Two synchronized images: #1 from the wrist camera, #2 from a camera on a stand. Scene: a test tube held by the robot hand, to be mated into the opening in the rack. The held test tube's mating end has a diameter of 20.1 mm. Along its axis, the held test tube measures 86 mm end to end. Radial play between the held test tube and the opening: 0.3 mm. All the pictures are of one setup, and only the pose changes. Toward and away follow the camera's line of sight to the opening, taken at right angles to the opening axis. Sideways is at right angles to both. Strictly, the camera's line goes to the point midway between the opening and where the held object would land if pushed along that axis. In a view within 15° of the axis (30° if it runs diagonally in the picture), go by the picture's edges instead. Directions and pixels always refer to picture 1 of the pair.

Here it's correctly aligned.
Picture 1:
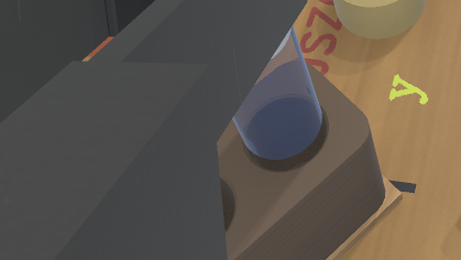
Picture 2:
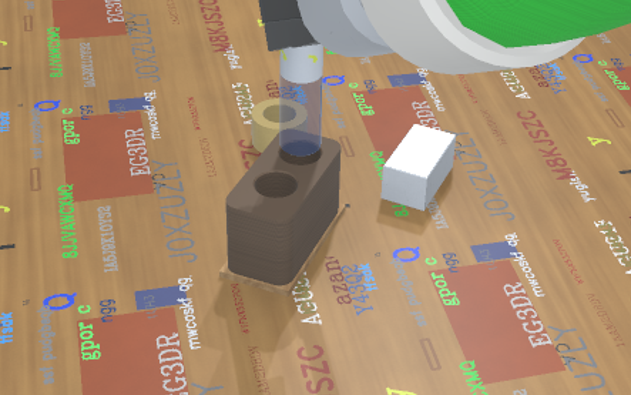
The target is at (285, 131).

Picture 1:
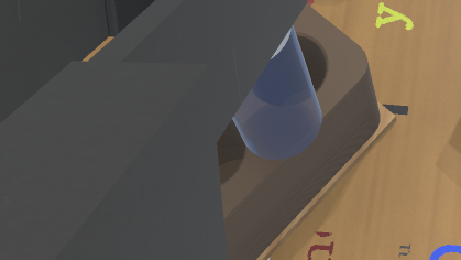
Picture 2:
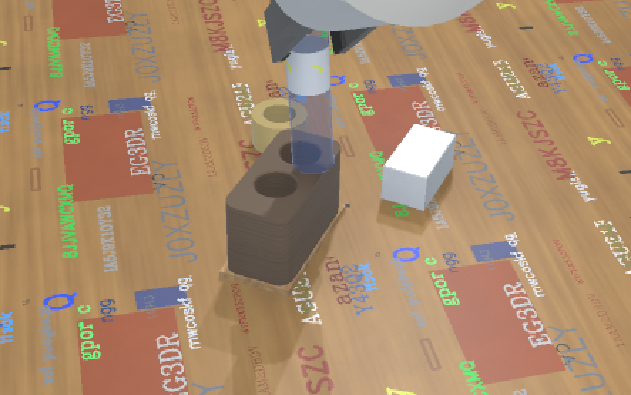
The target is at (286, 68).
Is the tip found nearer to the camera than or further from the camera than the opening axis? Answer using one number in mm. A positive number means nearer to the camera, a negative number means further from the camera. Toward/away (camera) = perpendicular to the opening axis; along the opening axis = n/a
15.6
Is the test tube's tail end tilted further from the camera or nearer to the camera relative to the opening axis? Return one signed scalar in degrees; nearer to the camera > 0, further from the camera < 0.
-7

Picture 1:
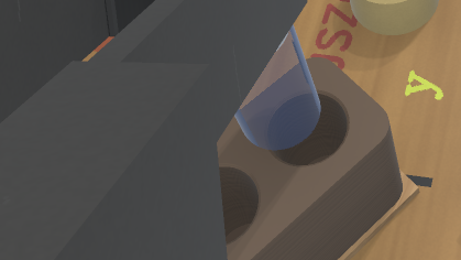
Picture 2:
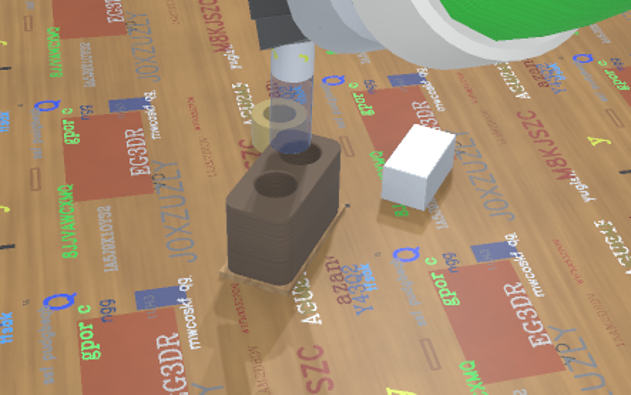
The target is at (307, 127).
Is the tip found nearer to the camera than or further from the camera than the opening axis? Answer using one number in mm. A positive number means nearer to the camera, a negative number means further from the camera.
-2.5
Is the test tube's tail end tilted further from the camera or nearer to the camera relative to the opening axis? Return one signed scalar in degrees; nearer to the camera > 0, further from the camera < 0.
2
